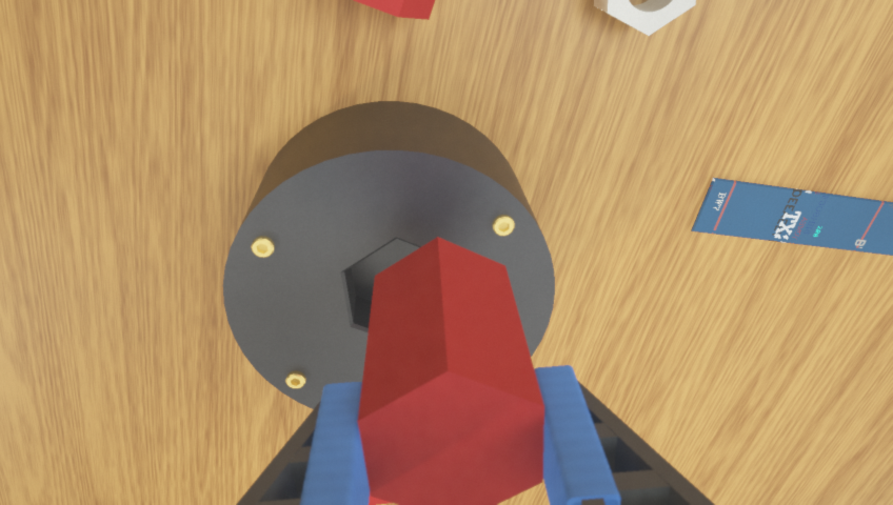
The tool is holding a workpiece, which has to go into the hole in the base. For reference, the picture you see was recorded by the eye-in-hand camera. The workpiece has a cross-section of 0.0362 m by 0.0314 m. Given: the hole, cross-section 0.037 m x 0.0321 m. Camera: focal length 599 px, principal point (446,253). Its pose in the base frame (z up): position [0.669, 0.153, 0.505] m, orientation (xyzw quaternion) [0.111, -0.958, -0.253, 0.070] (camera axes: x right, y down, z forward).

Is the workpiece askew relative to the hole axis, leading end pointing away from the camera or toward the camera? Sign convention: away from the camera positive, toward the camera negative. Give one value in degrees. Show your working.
Leading end at (442,302)
30 mm back along its center line: (448,382)
If it were straight, that would be at (453,386)
The difference has a component of 4.9 px toward the camera
At about 3.7 px/mm, that's 4.9 / 3.7 = 1.3 mm
Its back end leans asin(1.3 / 30) = 2° that way, so its leading end points away from the camera
Answer: 2
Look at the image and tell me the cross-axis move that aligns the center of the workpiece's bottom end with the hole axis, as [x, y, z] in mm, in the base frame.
[5.9, 16.7, 0.0]
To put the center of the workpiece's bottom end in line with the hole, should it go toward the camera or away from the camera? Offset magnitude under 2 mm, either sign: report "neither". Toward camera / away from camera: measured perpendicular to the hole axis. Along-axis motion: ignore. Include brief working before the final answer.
Leading end at (442,302), hole at (403,294)
Gap along the axis ≈ 25.8 mm
Pushed straight in, it lands at (436,250)
Its miss has a component of 41.8 px toward the camera
Scale that way ≈ 2.93 px/mm
Offset = 41.8 / 2.93 = 14.3 mm
Answer: Away
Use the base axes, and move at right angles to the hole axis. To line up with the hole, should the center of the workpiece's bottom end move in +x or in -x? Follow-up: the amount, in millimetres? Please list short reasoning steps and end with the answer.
Move right ≈ -10.4 mm, along [-0.96, -0.29, 0.00]
Move away from the camera ≈ 14.3 mm, along [-0.29, 0.96, 0.00]
x: -10.4 × -0.96 + 14.3 × -0.29 = 5.8 mm
Answer: 5.8 mm +x
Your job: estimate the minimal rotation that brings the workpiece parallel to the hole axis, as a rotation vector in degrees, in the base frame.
[-2, -2, 0]
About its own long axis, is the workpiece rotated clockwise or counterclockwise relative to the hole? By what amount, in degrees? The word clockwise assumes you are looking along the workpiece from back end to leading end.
0 deg
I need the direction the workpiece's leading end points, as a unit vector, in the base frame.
[-0.04, 0.03, -1.00]
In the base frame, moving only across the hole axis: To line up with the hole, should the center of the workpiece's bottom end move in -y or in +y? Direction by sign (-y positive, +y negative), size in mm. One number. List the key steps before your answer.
Move right ≈ -10.4 mm, along [-0.96, -0.29, 0.00]
Move away from the camera ≈ 14.3 mm, along [-0.29, 0.96, 0.00]
y: -10.4 × -0.29 + 14.3 × 0.96 = 16.7 mm
Answer: -16.7
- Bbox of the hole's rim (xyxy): [345, 243, 458, 341]
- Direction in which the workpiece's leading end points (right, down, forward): [-0.05, -0.46, 0.88]
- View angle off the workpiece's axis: 33 deg
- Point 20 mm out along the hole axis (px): (404,337)
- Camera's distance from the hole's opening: 17.8 cm
